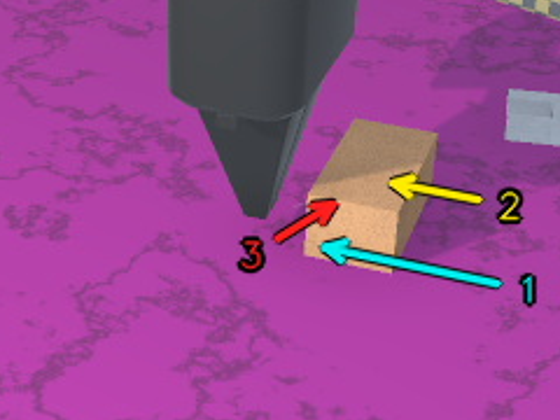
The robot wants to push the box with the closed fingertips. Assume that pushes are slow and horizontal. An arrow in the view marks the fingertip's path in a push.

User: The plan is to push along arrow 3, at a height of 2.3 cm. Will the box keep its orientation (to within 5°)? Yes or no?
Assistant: Yes
